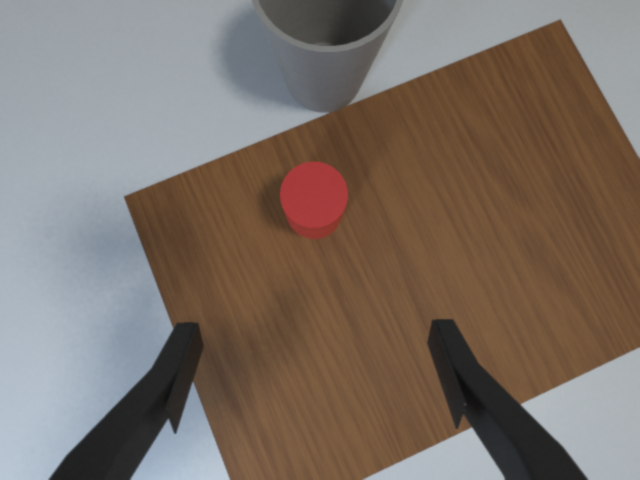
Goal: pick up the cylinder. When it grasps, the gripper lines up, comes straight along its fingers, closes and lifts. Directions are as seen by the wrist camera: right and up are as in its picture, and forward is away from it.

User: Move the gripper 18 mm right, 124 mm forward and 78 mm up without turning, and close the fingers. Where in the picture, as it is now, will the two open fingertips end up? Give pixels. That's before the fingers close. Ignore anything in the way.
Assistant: (284, 173) and (402, 172)

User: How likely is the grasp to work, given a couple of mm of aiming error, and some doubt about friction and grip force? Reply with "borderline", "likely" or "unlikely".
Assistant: borderline
